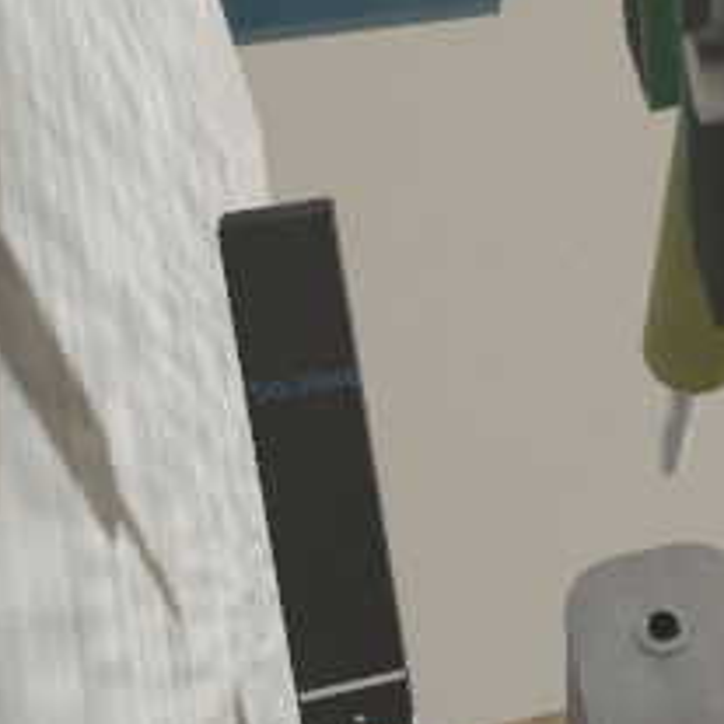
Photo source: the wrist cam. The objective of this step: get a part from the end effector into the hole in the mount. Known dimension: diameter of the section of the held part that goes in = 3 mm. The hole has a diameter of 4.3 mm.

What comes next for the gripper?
Tilt the part's tail end 3° left and 11° away from the camera, pivoting on its tip. Shift the part 1 mm right and 1 mm away from the camera. Then push it straight in.

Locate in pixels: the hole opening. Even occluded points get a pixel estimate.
(663, 624)

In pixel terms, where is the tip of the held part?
(666, 475)

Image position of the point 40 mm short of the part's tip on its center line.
(699, 325)

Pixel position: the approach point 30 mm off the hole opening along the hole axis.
(672, 505)

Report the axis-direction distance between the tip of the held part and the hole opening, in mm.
38 mm

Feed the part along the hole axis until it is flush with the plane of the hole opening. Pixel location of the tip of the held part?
(655, 630)

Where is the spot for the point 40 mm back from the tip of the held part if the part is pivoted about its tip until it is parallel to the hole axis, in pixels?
(680, 257)
